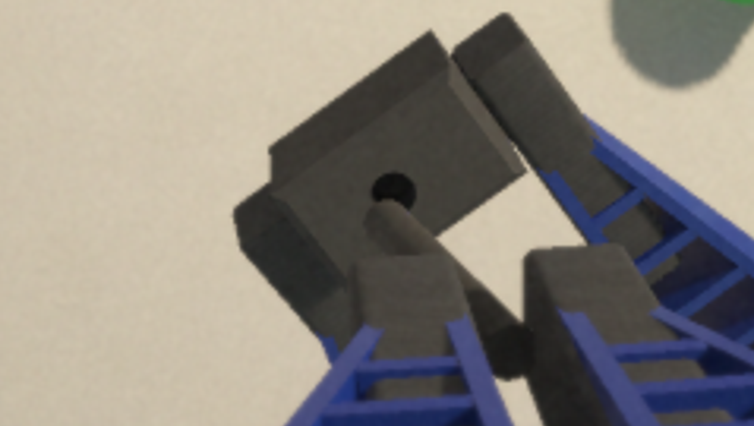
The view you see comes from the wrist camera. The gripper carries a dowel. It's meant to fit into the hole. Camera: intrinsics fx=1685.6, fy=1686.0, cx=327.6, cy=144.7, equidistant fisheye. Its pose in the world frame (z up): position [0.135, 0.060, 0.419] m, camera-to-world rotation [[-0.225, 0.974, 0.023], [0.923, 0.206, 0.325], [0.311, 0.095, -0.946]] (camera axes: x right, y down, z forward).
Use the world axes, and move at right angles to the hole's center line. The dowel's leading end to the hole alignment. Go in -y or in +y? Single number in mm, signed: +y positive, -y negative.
+2
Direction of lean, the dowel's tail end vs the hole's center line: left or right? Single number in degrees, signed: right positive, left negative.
+11
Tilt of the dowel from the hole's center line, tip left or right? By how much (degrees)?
Left, 11°
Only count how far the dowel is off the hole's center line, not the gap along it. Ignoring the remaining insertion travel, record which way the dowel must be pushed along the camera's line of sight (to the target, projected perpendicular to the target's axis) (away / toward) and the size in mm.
Away, 2 mm
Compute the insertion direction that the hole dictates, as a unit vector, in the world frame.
[-0.22, 0.23, -0.95]
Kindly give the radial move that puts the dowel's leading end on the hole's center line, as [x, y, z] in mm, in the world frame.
[1.2, 2.4, 0.3]
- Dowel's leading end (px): (386, 223)
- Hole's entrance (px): (393, 194)
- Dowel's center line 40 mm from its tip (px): (509, 350)
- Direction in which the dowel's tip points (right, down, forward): [-0.22, -0.22, 0.95]
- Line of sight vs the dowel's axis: 22°
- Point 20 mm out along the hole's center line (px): (408, 248)
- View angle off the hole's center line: 17°
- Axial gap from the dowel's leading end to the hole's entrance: 17 mm
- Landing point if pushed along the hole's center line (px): (375, 179)
